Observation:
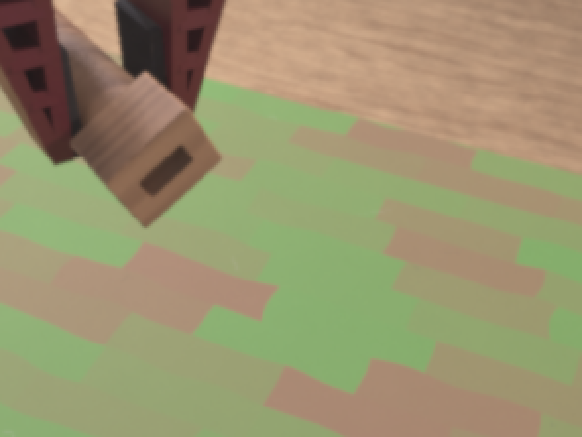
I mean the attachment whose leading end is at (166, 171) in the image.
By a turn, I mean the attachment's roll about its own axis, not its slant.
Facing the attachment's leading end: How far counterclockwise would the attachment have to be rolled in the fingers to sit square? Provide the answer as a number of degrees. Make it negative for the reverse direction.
-29

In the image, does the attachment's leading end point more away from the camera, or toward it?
toward
